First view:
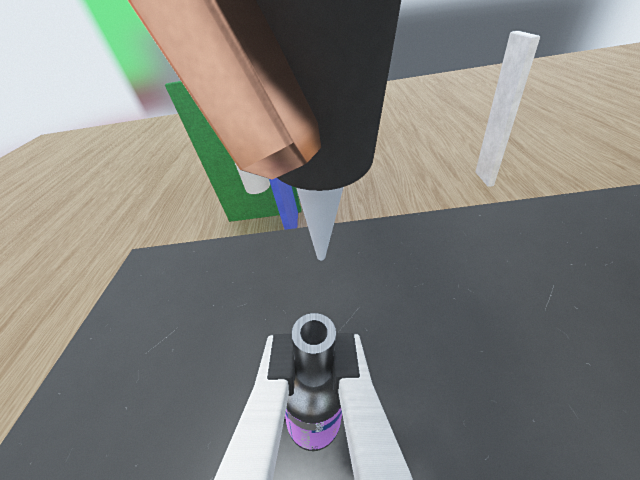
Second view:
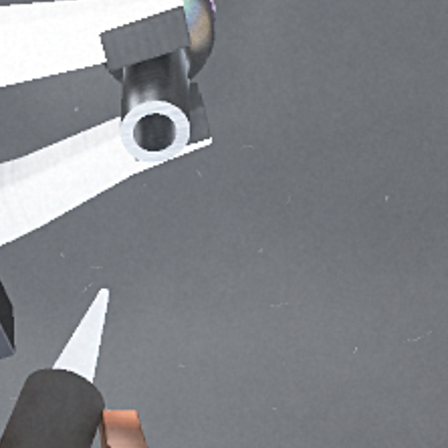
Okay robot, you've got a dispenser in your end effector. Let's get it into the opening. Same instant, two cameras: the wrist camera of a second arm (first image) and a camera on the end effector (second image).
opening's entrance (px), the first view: (313, 332)
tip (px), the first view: (321, 256)
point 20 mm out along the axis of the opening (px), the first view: (314, 296)
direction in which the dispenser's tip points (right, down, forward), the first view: [-0.01, 0.59, 0.81]
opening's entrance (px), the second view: (154, 132)
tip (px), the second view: (104, 291)
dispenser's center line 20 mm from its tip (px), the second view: (75, 368)
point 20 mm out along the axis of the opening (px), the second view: (154, 188)
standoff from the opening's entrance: 46.9 mm
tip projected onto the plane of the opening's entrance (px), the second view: (112, 148)
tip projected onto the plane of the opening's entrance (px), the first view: (318, 360)
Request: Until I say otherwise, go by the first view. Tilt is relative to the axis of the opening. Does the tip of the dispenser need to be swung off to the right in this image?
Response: No.
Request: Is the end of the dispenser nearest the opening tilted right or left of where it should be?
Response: right
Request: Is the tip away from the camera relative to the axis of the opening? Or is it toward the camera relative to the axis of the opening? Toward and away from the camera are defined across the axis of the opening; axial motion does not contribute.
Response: toward
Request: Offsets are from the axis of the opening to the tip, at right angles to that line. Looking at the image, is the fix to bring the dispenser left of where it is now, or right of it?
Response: The fix is to bring it left.
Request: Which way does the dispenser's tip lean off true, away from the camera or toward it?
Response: Away
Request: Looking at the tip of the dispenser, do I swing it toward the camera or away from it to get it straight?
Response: Toward
